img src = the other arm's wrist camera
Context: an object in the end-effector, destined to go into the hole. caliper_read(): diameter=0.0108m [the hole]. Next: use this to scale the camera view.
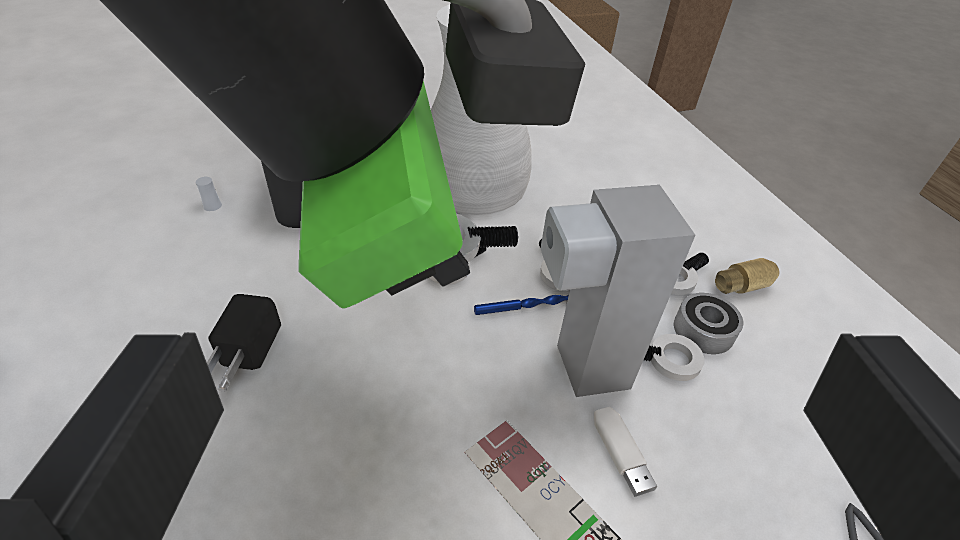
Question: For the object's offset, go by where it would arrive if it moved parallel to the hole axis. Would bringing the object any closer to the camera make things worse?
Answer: No

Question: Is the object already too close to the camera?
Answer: No

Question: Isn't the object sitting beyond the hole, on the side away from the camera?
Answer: Yes

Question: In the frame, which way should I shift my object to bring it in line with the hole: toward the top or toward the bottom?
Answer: bottom

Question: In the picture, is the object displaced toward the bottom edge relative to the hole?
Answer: No

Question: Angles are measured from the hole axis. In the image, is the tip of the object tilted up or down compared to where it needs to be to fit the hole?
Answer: down

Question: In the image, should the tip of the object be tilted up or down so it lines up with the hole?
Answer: up
